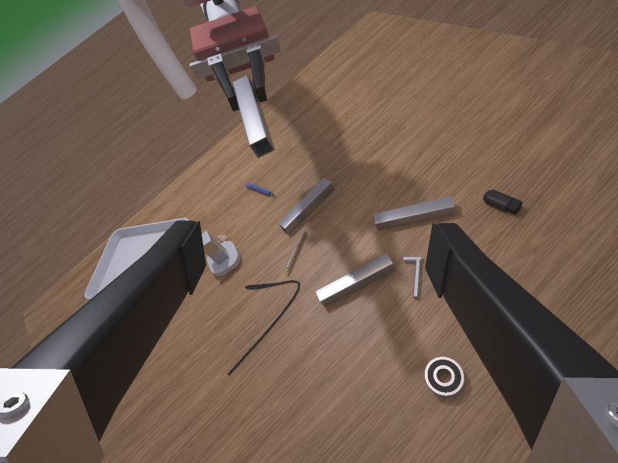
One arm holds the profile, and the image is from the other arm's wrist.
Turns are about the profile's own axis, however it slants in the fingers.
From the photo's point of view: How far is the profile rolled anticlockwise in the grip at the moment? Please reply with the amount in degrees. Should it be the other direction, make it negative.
9.5
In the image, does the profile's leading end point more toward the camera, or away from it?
Toward
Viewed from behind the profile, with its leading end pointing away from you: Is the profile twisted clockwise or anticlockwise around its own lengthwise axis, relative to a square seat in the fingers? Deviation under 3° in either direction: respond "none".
Clockwise
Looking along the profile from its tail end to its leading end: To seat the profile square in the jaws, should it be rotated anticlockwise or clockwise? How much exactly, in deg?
9.5° anticlockwise
